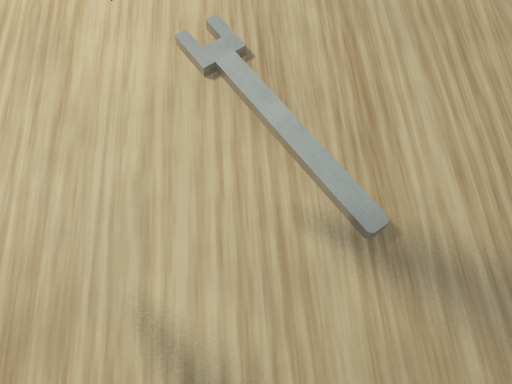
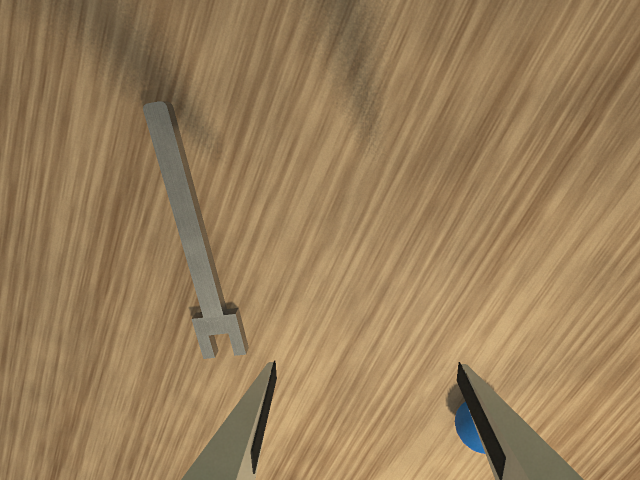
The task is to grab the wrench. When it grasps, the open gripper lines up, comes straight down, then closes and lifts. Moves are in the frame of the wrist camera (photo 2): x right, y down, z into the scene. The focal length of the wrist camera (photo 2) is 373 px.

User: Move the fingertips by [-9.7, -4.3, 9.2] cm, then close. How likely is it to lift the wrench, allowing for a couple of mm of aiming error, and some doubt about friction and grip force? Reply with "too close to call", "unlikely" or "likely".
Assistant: too close to call

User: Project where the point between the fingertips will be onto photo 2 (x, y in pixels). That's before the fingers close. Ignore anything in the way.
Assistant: [198, 253]

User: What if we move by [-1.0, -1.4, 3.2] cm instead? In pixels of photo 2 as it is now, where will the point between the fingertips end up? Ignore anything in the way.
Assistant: [337, 317]

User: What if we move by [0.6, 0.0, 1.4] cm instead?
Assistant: [375, 358]

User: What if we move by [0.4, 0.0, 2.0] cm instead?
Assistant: [369, 355]
